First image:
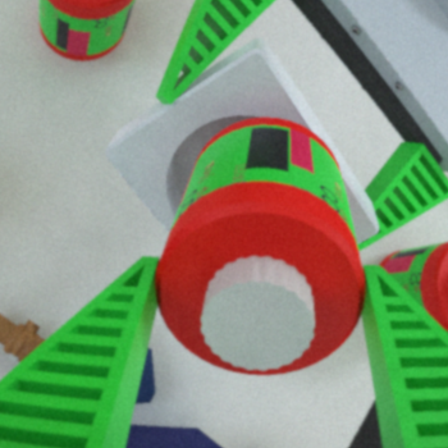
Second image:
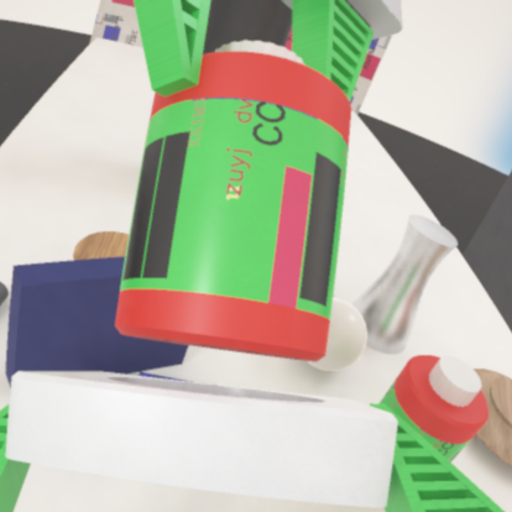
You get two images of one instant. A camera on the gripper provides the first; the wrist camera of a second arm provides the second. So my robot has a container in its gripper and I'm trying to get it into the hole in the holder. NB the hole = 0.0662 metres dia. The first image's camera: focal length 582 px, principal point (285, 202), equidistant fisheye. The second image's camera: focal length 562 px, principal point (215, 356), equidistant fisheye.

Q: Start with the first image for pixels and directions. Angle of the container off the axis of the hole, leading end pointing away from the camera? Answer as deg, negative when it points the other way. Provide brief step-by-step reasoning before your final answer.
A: Leading end at (266, 188)
50 mm back along its center line: (262, 253)
If it were straight, that would be at (263, 257)
The difference has a component of 4.3 px toward the camera
At about 2.65 px/mm, that's 4.3 / 2.65 = 1.6 mm
Its back end leans asin(1.6 / 50) = 2° that way, so its leading end points away from the camera
Final answer: +2

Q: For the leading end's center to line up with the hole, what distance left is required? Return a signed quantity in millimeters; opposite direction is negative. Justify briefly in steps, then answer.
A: Leading end at (266, 188), hole at (244, 190)
Gap along the axis ≈ 12.0 mm
Pushed straight in, it lands at (267, 175)
Its miss has a component of 21.8 px right
Scale that way ≈ 2.42 px/mm
Offset = 21.8 / 2.42 = 9.0 mm
Final answer: +9.0

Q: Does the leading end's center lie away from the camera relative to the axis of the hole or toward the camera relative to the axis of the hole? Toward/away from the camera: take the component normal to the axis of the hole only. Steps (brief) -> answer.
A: The first image: leading end at (266, 188), hole at (244, 190)
The second image: leading end at (219, 348), hole at (216, 389)
Let g be the gap along the axis, d the offset away from the first image's camera, and s the offset to the right in the first image
s ≈ 9.0 mm
In the first image it looks -2.1 mm out along the axis: 0.45 g + 0.89 d - 0.04 s = -2.1
In the second image it looks 11.5 mm out along the axis: 1.0 g + 0.03 d - 0.03 s = 11.5
Solving: g = 12.0 mm, d = -8.0 mm
Final answer: Toward
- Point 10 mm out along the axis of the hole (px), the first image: (242, 201)
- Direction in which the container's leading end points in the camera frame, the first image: [0.00, -0.43, 0.90]
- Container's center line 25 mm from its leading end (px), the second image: (231, 260)
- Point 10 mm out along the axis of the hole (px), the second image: (220, 356)
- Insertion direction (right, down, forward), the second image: [-0.11, 0.99, -0.02]
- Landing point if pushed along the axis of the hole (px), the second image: (214, 390)

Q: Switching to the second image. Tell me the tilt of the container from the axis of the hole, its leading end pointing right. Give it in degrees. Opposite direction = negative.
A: -2

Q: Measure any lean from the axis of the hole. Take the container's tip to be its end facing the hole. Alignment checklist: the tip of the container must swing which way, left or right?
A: right
